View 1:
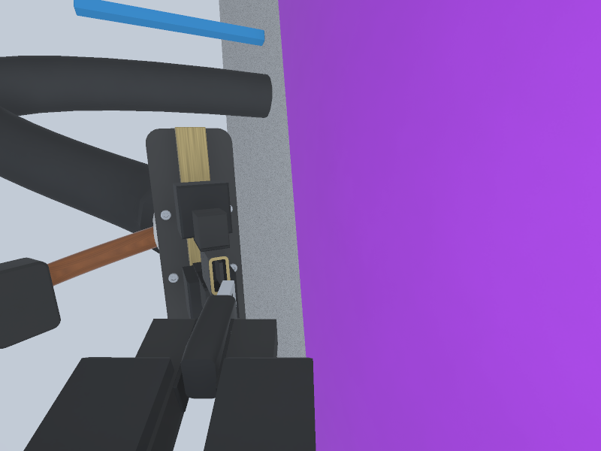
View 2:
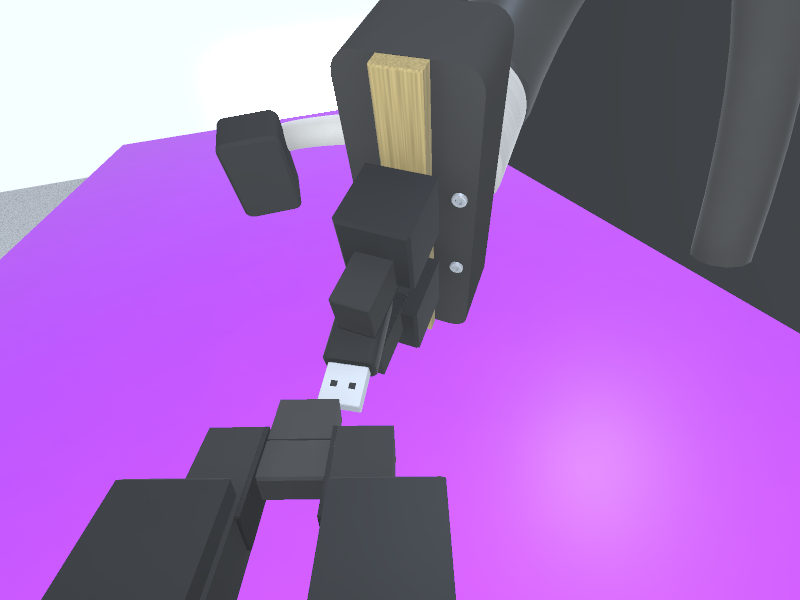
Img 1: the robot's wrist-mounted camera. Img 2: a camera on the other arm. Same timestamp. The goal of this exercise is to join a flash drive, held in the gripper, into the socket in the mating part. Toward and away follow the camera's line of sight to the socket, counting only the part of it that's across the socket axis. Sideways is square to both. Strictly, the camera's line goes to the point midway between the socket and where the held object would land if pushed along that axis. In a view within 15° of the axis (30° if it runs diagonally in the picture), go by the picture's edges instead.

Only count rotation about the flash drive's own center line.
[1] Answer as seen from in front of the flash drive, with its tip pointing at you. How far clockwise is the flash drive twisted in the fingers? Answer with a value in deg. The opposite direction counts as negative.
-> 0

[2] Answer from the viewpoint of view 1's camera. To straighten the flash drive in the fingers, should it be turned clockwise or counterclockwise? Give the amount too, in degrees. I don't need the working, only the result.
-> 0 degrees
